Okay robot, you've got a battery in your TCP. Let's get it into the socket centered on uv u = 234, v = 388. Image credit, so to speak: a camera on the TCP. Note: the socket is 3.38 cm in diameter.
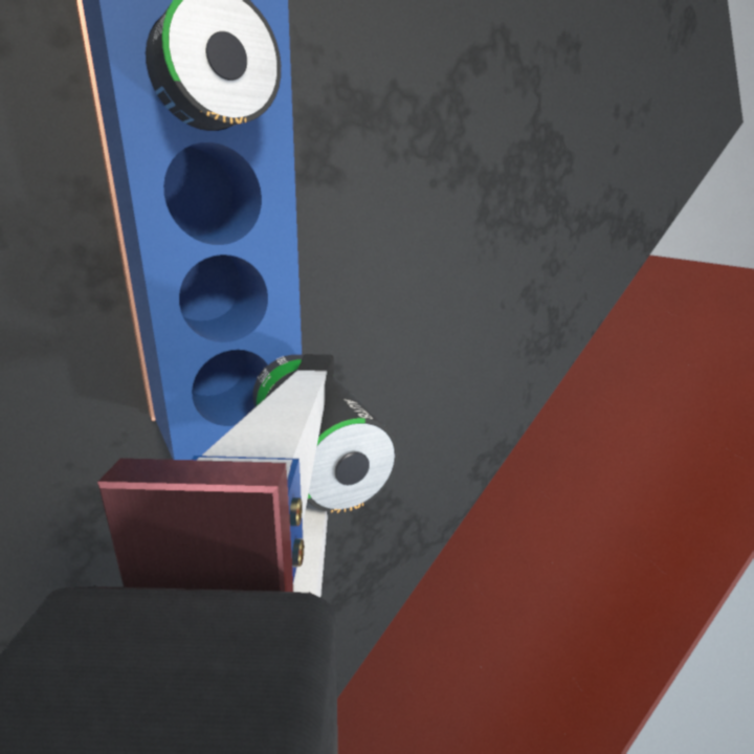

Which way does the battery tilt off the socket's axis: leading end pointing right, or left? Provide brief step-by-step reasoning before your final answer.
Leading end at [292, 391]
50 mm back along its center line: [338, 450]
If it were straight, that would be at [353, 445]
The difference has a component of 15.5 px left
At about 2.8 px/mm, that's 15.5 / 2.8 = 5.5 mm
Its rear end leans asin(5.5 / 50) = 6° that way, so its leading end points right
Answer: right

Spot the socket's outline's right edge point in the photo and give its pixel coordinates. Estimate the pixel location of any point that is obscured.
[273, 379]

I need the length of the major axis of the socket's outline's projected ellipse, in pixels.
84 px

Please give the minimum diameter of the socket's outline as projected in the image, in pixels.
73 px

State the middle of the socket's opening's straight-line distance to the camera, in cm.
20.3 cm

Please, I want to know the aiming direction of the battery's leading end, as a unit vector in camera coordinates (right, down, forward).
[-0.44, -0.36, 0.82]
